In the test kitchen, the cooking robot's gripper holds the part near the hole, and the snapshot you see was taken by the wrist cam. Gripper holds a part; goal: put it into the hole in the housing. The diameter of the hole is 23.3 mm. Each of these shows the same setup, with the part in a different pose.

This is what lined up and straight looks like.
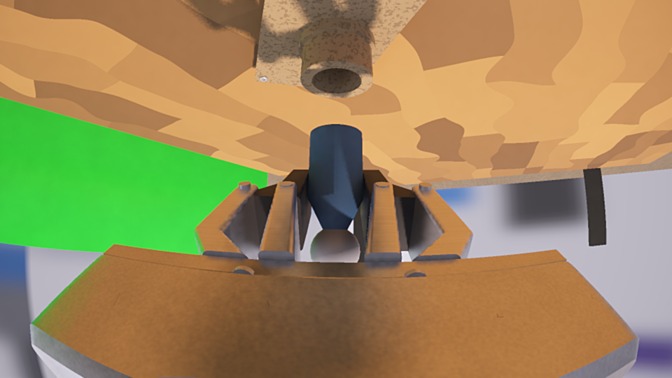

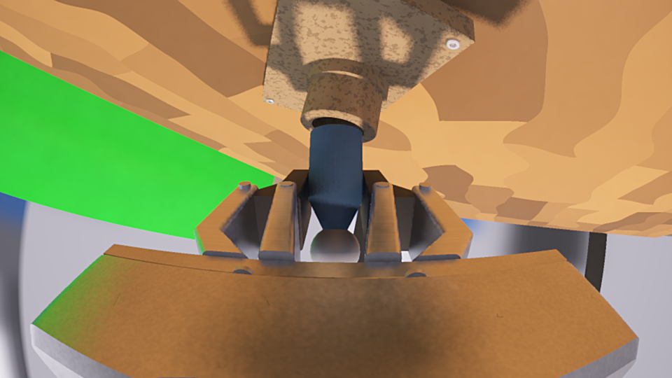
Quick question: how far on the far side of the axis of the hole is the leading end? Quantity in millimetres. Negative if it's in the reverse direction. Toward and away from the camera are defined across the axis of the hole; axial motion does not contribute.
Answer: 0.1

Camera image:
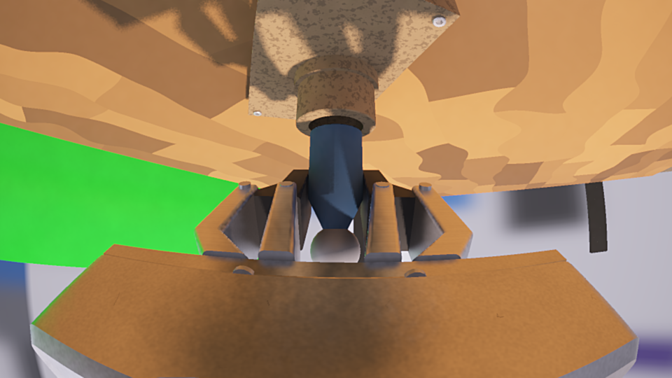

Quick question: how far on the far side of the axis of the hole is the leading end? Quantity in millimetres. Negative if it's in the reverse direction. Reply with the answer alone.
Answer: 3.6

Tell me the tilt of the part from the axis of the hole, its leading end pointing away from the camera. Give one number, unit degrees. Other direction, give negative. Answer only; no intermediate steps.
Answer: 0

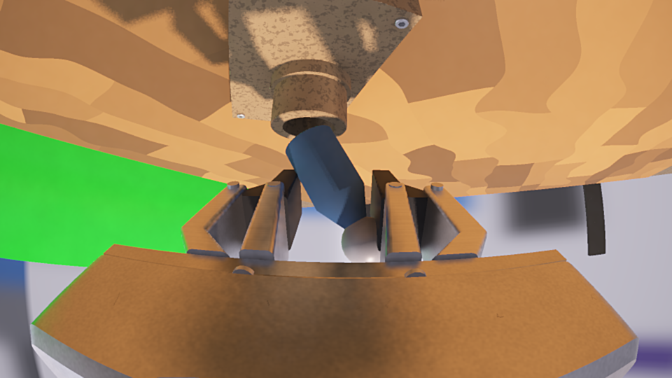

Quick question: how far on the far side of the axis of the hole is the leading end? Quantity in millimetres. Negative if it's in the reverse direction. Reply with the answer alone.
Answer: 0.0

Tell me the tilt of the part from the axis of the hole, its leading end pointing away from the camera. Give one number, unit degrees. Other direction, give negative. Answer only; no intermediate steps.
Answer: 6

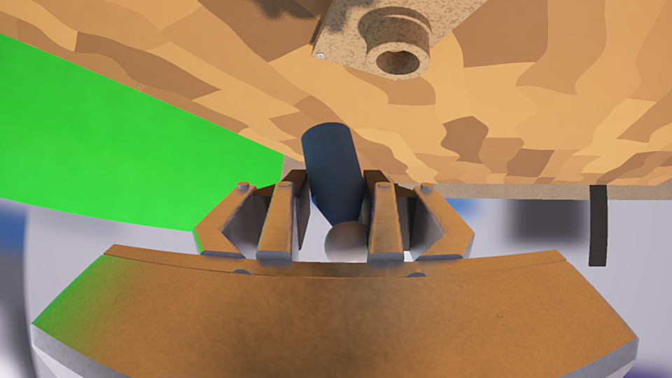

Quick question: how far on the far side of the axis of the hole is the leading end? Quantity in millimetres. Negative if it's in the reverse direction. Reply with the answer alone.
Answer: -4.6

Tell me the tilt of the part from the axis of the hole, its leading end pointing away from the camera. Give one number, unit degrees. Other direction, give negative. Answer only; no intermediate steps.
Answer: 9

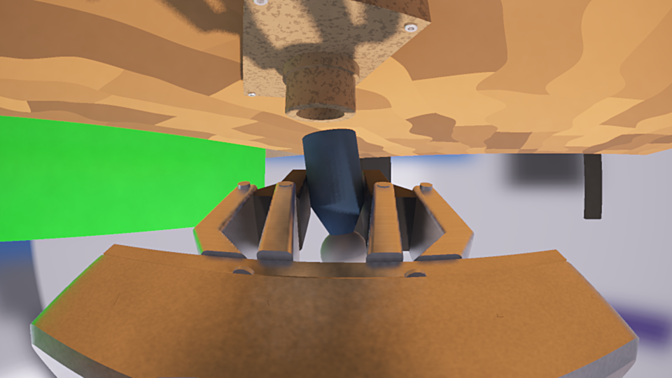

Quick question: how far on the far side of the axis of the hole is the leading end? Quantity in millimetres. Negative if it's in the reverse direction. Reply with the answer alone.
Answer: -15.8

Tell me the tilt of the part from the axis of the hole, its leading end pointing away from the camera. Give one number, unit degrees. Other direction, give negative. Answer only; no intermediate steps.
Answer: 0

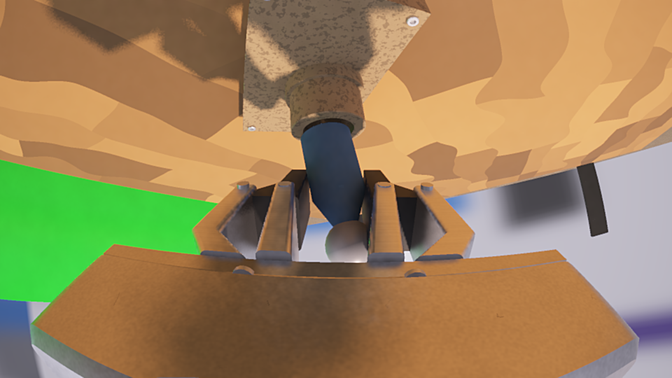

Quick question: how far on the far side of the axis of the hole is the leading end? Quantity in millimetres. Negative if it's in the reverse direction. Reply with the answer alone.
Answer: 0.0

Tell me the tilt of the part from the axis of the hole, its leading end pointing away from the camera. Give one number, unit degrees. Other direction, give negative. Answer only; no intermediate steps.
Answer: 5

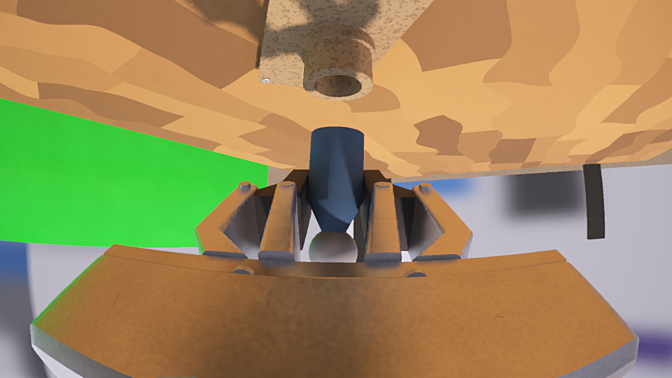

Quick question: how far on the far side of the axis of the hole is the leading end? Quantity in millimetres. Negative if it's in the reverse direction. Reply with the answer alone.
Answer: -8.8

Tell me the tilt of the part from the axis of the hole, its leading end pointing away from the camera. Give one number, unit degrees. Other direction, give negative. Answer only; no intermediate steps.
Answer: -3
